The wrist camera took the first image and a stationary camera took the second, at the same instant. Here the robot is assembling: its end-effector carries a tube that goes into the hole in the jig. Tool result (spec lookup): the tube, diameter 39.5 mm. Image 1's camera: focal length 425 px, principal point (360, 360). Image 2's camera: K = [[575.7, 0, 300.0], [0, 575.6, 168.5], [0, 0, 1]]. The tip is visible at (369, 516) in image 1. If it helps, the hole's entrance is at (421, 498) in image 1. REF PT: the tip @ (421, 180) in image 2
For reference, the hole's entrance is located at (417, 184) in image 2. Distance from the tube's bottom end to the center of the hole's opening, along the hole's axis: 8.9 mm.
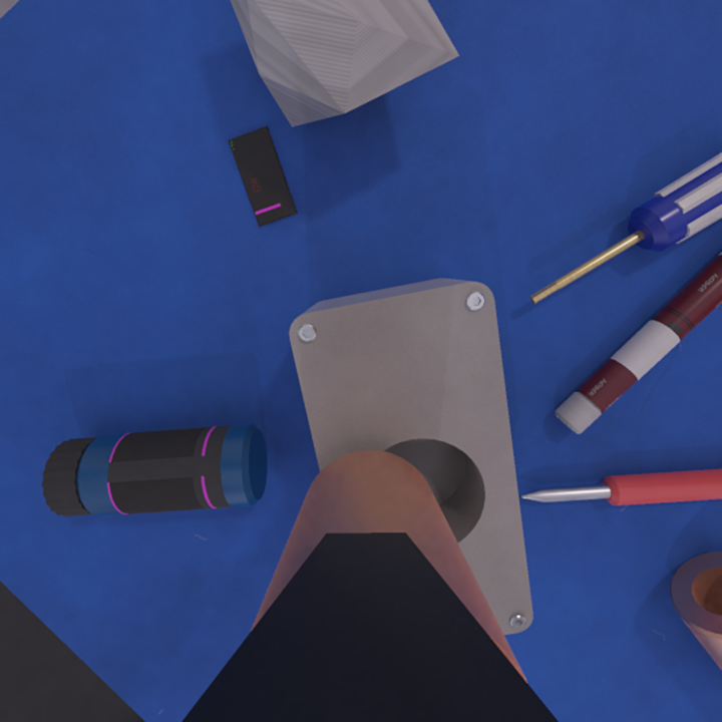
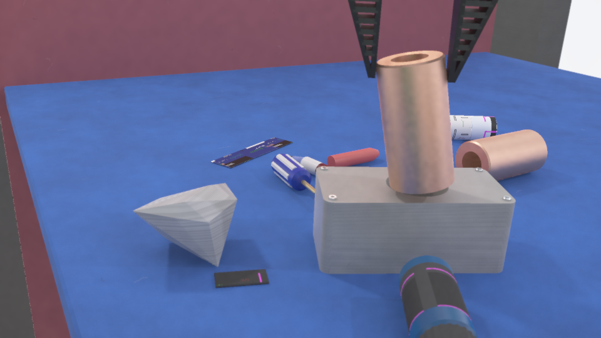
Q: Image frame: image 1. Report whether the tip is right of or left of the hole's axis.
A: Left

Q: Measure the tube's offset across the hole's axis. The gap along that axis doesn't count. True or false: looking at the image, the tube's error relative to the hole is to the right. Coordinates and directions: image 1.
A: False

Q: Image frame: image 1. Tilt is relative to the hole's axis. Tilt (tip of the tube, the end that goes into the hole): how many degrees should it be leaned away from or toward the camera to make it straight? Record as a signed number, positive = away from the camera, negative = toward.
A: -11°

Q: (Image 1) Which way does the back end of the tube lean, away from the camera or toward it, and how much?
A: Toward the camera, 11 degrees.

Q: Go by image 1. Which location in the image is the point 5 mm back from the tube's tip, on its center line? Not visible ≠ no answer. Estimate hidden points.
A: (370, 523)

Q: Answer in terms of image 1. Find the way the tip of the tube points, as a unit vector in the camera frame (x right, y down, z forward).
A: [0.01, -0.01, 1.00]

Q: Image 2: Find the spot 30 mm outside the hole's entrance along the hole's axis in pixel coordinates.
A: (422, 140)

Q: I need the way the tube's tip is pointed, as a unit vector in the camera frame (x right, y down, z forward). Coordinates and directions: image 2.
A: [0.16, 0.93, 0.34]

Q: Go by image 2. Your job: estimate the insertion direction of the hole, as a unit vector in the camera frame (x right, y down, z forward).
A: [-0.04, 0.93, 0.36]

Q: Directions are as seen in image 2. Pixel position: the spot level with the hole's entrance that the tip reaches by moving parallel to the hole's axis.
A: (420, 194)

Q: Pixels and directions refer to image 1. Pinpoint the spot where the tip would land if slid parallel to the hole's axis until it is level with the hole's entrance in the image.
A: (369, 500)
